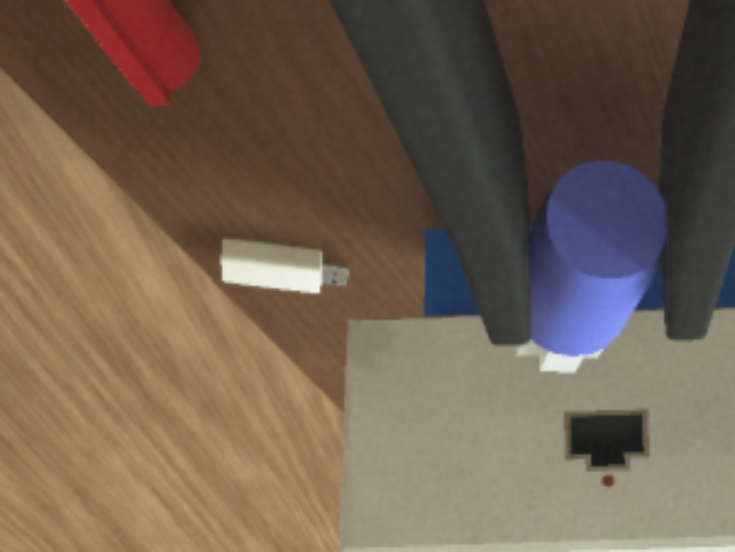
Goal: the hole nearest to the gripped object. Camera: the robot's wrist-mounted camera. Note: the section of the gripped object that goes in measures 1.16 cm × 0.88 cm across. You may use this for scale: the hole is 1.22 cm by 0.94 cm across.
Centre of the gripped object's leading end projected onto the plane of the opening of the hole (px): (566, 439)

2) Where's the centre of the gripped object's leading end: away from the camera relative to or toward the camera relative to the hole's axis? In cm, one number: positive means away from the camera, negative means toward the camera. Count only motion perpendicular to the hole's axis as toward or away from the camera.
-0.04

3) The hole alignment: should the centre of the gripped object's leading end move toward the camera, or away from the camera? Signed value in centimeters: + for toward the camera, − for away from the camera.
-0.04
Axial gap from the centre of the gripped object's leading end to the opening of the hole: 3.11 cm

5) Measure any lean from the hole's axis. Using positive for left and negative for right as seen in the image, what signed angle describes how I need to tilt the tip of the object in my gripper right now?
-9°

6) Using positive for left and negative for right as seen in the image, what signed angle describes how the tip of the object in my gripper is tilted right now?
9°

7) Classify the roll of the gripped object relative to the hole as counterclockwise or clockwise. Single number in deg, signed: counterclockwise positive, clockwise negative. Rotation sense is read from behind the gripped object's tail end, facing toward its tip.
0

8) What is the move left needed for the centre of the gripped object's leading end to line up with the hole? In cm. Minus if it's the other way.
-0.68

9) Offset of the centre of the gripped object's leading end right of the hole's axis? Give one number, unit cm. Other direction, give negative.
-0.68
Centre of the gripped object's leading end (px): (557, 333)
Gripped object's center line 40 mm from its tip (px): (599, 237)
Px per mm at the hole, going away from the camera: 5.4

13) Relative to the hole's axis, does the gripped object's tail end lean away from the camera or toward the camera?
Toward

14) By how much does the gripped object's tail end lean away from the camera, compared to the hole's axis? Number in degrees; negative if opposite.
-18
